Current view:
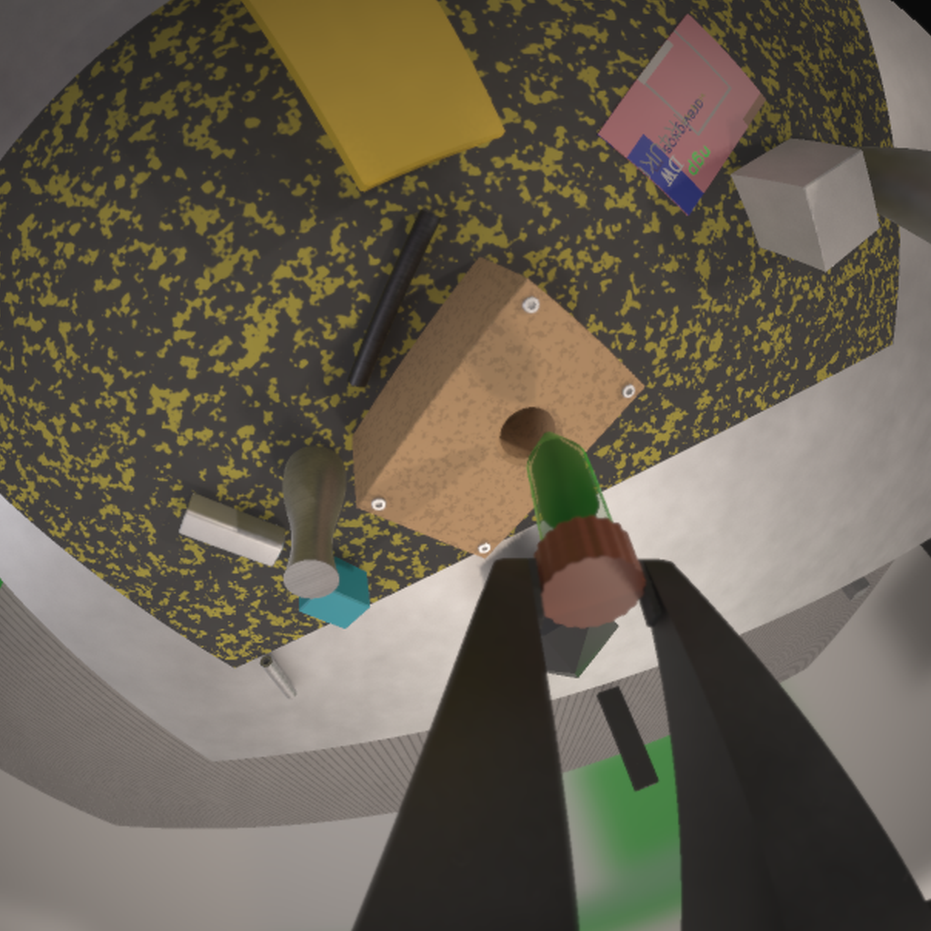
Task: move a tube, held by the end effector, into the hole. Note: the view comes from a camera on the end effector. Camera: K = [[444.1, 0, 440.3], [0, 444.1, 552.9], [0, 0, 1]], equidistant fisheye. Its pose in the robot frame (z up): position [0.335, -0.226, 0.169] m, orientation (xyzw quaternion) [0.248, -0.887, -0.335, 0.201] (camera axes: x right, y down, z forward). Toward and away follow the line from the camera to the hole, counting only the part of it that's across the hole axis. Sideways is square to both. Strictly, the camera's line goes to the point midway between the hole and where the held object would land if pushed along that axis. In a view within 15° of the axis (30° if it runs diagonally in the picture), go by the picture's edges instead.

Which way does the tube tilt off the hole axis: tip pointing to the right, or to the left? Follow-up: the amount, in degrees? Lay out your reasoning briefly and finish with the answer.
Tip at (548, 438)
50 mm back along its center line: (582, 554)
If it were straight, that would be at (629, 554)
The difference has a component of 39.3 px to the left
At about 4.53 px/mm, that's 39.3 / 4.53 = 8.7 mm
Its back end leans asin(8.7 / 50) = 10° that way, so its tip points to the right
So: 10° right

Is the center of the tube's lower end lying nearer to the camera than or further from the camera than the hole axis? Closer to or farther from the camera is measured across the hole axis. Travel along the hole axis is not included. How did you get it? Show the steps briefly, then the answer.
Tip at (548, 438), hole at (530, 436)
Gap along the axis ≈ 12.9 mm
Pushed straight in, it lands at (533, 418)
Its miss has a component of 12.6 px nearer to the camera
Scale that way ≈ 2.48 px/mm
Offset = 12.6 / 2.48 = 5.1 mm
So: Nearer

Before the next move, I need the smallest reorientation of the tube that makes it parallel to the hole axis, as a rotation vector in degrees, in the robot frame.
[7, -11, 0]

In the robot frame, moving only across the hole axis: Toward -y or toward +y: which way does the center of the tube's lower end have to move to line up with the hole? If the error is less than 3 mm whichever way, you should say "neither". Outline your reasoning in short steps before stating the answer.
Move to the right ≈ -4.6 mm, along [-0.28, -0.96, 0.00]
Move further from the camera ≈ 5.1 mm, along [-0.96, 0.28, 0.00]
y: -4.6 × -0.96 + 5.1 × 0.28 = 5.8 mm
So: +y

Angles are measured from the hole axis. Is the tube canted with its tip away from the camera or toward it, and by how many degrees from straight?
Tip away from the camera, 9°

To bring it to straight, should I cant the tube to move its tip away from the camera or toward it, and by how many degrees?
Tip toward the camera, 9°

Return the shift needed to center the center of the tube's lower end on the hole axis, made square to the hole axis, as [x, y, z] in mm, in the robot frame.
[-3.6, 5.8, 0.0]
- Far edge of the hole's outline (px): (543, 454)
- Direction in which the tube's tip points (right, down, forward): [0.04, -0.69, 0.72]
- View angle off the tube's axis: 31°
